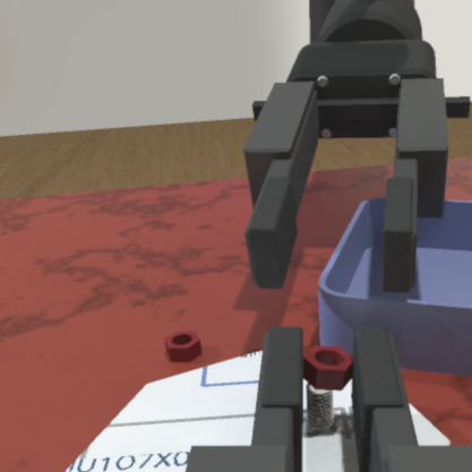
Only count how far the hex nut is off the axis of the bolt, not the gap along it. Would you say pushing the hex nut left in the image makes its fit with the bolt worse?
No

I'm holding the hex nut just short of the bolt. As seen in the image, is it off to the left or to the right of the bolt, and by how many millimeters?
To the right, 2.0 mm

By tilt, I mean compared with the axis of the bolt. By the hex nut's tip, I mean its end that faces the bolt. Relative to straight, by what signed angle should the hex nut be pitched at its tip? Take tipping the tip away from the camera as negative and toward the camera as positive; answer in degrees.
-3°

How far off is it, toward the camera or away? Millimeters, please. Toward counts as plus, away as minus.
+1.0 mm

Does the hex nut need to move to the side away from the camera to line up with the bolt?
Yes

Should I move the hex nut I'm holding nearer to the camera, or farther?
I should move it farther.

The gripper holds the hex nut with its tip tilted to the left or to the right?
The tip is tilted to the left.
